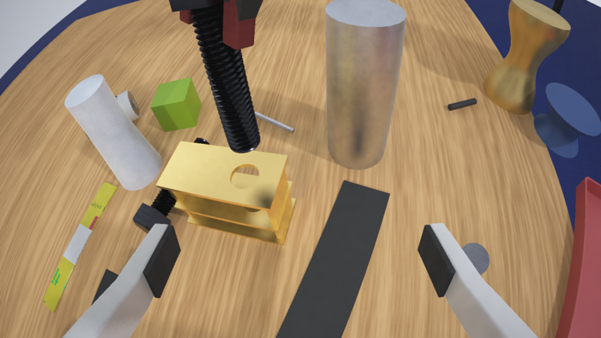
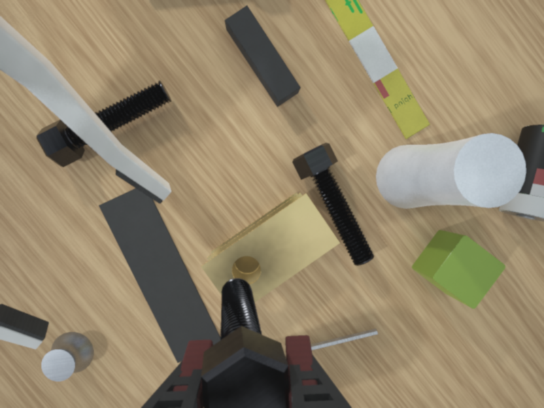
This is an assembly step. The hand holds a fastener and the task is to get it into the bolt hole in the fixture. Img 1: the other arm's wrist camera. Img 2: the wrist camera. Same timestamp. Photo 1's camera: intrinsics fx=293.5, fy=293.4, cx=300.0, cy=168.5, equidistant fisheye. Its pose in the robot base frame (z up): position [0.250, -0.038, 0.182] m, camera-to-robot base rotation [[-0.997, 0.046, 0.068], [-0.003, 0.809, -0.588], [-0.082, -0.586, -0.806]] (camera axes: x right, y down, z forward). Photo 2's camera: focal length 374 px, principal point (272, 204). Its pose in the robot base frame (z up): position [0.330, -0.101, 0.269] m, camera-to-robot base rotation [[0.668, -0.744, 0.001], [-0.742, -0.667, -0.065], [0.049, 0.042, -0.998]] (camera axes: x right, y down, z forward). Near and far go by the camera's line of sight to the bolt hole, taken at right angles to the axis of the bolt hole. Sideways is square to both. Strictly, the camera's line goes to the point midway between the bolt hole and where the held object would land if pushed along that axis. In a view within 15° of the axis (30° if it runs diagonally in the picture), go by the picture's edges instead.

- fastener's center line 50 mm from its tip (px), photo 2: (241, 338)
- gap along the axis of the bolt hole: 27 mm
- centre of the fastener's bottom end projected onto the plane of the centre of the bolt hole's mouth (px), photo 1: (256, 175)
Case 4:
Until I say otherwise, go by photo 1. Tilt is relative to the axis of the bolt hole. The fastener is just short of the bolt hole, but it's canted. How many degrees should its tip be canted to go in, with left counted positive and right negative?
-3°
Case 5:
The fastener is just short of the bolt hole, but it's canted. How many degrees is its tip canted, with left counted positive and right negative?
+3°
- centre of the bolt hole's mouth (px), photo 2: (246, 270)
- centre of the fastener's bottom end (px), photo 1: (244, 142)
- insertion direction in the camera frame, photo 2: [-0.05, -0.04, 1.00]
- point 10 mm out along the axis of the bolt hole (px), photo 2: (246, 274)
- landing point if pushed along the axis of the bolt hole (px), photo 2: (238, 279)
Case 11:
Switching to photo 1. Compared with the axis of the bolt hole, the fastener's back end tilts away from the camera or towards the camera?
away
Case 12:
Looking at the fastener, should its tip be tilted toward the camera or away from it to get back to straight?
away
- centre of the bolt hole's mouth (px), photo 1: (244, 176)
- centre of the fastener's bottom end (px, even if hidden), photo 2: (236, 292)
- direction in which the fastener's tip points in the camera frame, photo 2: [-0.13, -0.12, 0.98]
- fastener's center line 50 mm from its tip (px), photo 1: (219, 47)
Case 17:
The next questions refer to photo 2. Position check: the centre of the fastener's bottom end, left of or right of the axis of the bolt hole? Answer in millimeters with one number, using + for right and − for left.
-4
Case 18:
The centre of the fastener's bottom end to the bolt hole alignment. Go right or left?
right
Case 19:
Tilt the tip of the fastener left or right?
Right
